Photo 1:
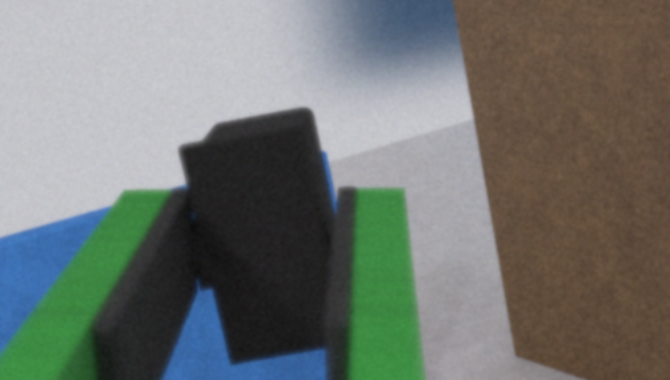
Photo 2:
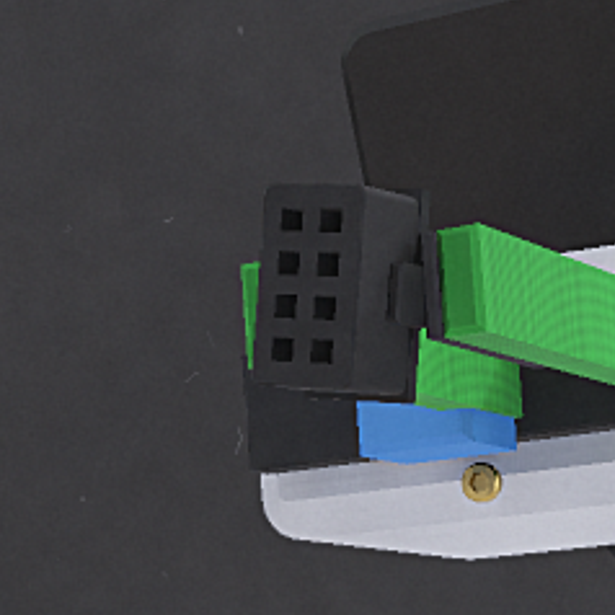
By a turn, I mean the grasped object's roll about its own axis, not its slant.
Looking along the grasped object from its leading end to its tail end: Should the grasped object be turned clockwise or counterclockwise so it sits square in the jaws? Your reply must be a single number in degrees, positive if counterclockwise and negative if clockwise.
11

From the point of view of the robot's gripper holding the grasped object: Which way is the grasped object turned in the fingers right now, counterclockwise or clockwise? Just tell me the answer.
Counterclockwise

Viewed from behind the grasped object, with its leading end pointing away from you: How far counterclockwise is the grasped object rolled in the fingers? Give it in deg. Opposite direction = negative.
11

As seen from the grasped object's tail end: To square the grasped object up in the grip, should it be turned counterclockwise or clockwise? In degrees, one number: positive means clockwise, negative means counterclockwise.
11
